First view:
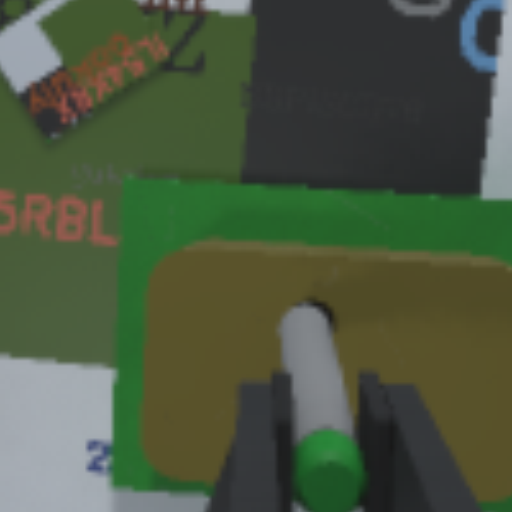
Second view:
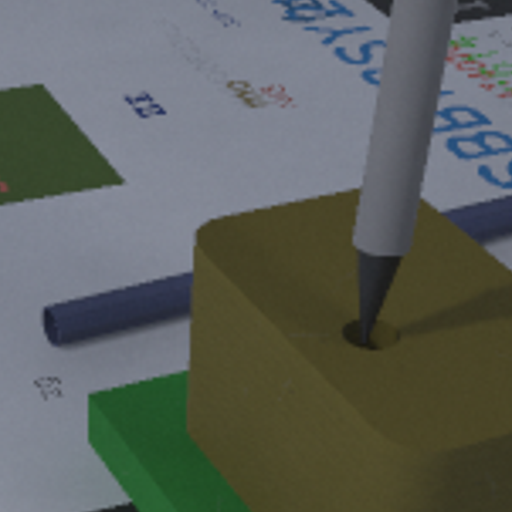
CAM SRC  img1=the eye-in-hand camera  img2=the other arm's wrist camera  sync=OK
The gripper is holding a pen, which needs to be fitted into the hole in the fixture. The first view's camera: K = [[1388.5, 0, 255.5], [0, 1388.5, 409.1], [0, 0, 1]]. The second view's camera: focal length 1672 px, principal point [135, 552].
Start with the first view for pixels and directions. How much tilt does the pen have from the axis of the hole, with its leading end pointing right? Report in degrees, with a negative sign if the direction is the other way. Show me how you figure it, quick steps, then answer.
Leading end at [301, 310]
50 mm back along its center line: [313, 379]
If it were straight, that would be at [291, 342]
The difference has a component of 22.1 px right
At about 6.78 px/mm, that's 22.1 / 6.78 = 3.3 mm
Its tail end leans asin(3.3 / 50) = 4° that way, so its leading end points left
=> -4

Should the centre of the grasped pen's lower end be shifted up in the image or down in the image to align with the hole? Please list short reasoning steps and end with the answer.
Leading end at [301, 310], hole at [311, 324]
Gap along the axis ≈ 0.2 mm
Pushed straight in, it lands at [301, 310]
Its miss has a component of 13.7 px up in the image
Scale that way ≈ 5.46 px/mm
Offset = 13.7 / 5.46 = 2.5 mm
=> down

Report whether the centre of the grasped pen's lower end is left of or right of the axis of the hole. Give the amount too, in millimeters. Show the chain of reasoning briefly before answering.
Leading end at [301, 310], hole at [311, 324]
Gap along the axis ≈ 0.2 mm
Pushed straight in, it lands at [301, 310]
Its miss has a component of 9.6 px left
Scale that way ≈ 5.47 px/mm
Offset = 9.6 / 5.47 = 1.8 mm
=> left, 1.8 mm

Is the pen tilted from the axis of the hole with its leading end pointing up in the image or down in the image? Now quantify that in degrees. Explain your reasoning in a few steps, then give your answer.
Leading end at [301, 310]
50 mm back along its center line: [313, 379]
If it were straight, that would be at [291, 342]
The difference has a component of 38.0 px down in the image
At about 6.73 px/mm, that's 38.0 / 6.73 = 5.6 mm
Its tail end leans asin(5.6 / 50) = 6° that way, so its leading end points up in the image
=> up, 6°
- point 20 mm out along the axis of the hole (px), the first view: [308, 336]
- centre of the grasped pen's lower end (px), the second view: [363, 342]
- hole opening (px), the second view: [371, 334]
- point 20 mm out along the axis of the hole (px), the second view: [385, 217]
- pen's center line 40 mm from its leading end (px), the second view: [410, 83]
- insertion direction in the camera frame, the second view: [-0.02, 0.77, 0.64]
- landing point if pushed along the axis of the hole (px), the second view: [363, 343]
